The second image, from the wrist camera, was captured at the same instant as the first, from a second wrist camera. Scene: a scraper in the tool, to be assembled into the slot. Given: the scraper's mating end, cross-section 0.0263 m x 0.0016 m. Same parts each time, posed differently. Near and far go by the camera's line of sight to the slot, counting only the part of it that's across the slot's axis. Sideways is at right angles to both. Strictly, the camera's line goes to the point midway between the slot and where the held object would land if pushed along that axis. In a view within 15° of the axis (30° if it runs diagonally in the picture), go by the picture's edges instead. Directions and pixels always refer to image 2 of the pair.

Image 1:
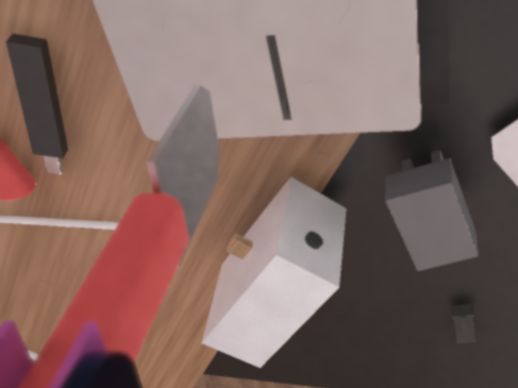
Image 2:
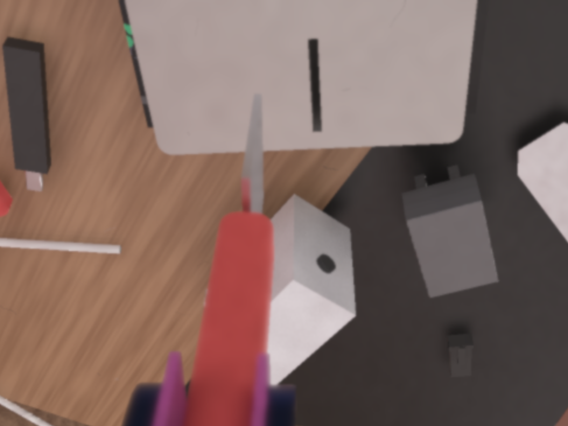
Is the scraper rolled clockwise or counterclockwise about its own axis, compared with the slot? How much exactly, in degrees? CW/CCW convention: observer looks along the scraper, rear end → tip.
4° clockwise

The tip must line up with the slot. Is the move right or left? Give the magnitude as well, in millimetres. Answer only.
14 mm right

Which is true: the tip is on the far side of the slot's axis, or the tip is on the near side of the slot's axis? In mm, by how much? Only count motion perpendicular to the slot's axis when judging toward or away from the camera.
3 mm to the near side
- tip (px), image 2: [260, 133]
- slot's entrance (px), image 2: [315, 87]
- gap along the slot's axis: 29 mm

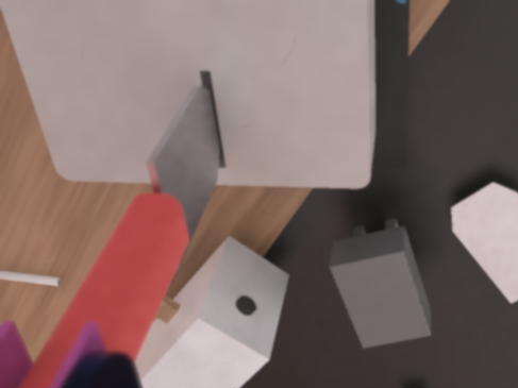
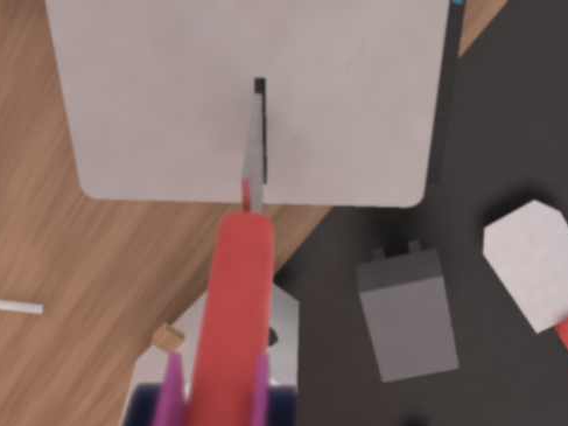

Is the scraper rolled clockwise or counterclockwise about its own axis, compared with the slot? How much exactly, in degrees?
0°

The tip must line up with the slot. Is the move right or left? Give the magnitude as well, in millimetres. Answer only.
0 mm

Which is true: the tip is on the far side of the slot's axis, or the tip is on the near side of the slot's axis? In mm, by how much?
0 mm
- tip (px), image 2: [260, 133]
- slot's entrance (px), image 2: [260, 133]
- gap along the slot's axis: 0 mm

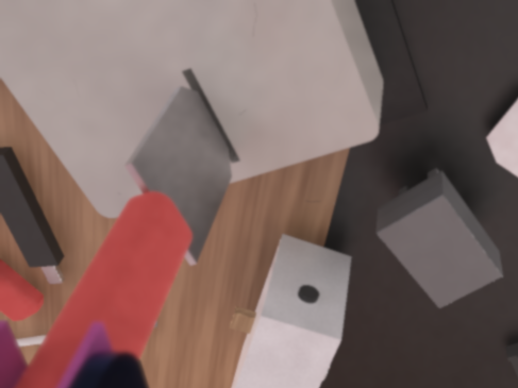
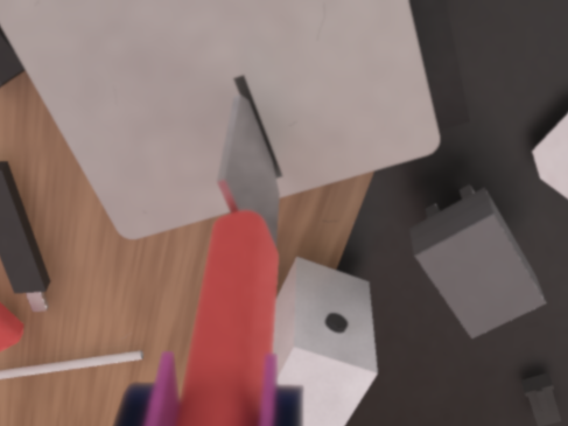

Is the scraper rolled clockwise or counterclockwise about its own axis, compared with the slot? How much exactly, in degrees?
0°

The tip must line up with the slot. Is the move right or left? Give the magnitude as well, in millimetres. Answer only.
0 mm

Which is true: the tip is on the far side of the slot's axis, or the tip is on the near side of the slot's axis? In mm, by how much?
0 mm
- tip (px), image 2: [259, 133]
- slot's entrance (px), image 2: [259, 129]
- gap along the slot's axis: 1 mm

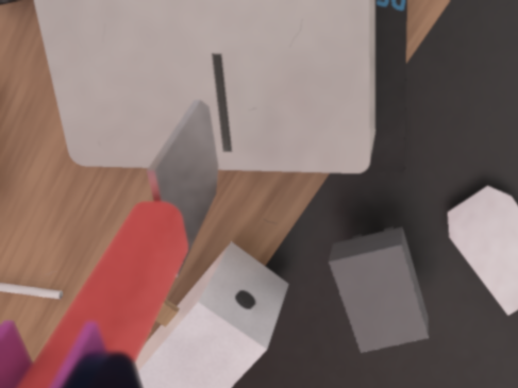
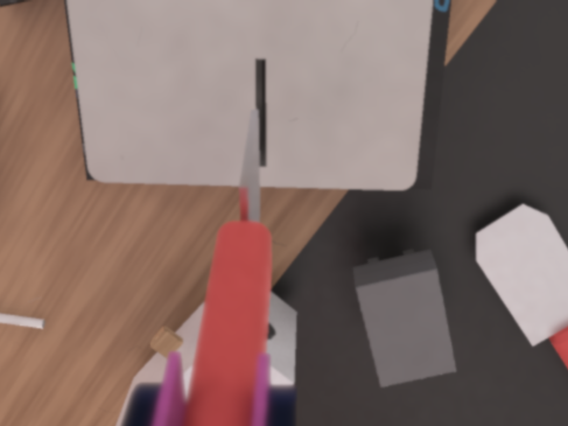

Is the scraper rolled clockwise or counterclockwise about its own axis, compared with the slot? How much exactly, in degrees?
0°

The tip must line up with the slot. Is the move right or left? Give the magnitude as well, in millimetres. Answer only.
0 mm

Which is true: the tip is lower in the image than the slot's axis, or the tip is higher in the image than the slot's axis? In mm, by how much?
6 mm lower
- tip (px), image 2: [257, 150]
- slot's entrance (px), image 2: [261, 114]
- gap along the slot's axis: 13 mm

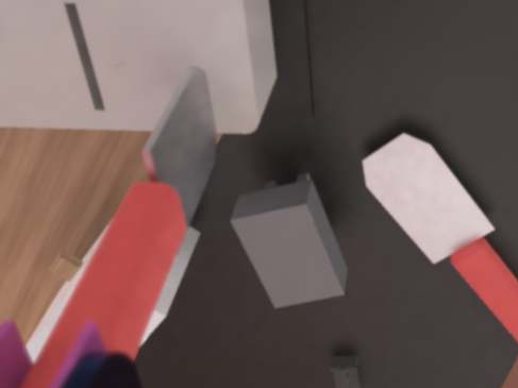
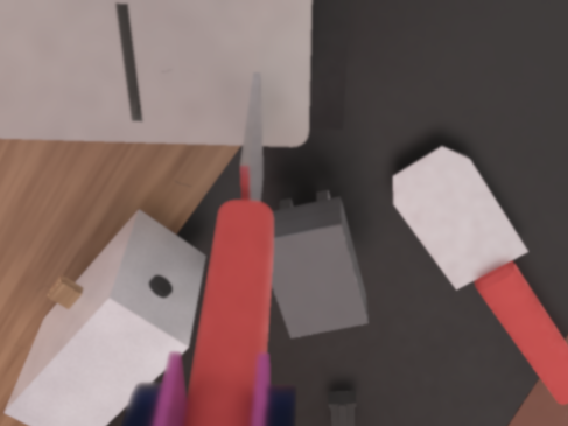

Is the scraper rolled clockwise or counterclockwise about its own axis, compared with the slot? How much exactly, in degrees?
0°

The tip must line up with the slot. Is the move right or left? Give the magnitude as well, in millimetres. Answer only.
31 mm left
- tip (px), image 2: [260, 111]
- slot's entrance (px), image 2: [129, 65]
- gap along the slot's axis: 2 mm
